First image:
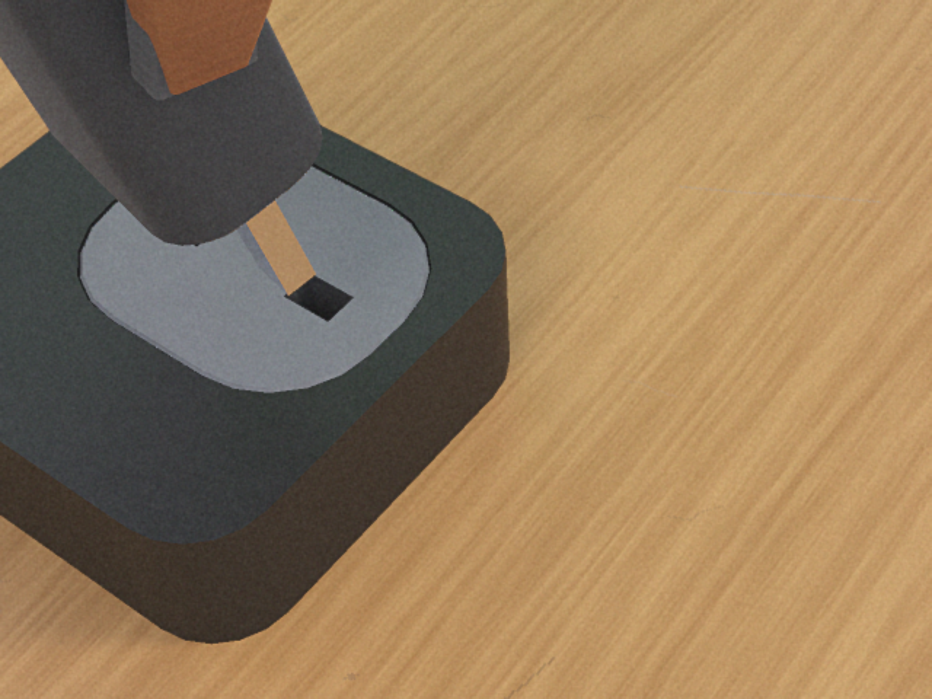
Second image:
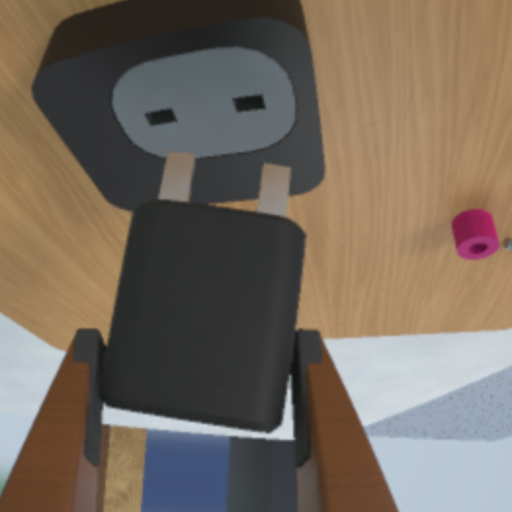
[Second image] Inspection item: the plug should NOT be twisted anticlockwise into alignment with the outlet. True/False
False
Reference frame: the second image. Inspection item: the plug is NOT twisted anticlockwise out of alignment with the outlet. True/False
True
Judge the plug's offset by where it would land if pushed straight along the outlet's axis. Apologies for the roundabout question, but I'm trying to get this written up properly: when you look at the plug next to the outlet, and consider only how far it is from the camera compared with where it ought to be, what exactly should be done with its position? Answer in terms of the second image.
Move it closer to the camera
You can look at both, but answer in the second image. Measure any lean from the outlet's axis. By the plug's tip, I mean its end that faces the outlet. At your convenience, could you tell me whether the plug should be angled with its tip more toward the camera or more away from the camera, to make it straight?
Away
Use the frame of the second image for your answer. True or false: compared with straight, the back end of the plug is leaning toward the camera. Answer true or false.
false
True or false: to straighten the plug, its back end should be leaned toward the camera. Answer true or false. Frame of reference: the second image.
true
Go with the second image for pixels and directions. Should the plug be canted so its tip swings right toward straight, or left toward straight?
Left
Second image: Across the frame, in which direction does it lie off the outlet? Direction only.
right
